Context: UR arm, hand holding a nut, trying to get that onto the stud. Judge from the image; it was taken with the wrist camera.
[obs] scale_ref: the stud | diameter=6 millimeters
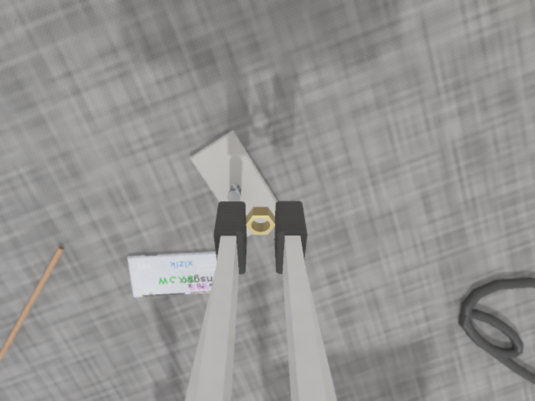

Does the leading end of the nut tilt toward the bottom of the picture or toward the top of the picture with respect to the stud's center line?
Up
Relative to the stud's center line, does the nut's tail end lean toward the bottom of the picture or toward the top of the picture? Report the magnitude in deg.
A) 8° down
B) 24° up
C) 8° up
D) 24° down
D
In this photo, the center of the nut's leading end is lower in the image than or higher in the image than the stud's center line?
Lower
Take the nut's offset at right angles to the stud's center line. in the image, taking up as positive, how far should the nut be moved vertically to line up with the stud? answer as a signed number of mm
+2.6 mm
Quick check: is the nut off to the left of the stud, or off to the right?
It's off to the right.
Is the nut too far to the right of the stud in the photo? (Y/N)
Y
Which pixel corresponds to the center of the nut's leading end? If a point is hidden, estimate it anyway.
(260, 216)
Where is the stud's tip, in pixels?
(234, 197)
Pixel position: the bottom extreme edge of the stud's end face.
(234, 204)
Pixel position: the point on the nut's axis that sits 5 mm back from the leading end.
(260, 225)
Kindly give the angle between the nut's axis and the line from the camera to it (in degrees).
41
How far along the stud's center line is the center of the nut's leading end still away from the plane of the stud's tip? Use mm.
Hard to tell from nearly end-on: probably 15 to 30 mm. A side view would settle it.
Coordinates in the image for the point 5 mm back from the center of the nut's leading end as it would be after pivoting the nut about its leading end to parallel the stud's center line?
(261, 220)
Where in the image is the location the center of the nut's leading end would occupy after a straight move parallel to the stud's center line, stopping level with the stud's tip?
(259, 203)
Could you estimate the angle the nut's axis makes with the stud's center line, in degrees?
24
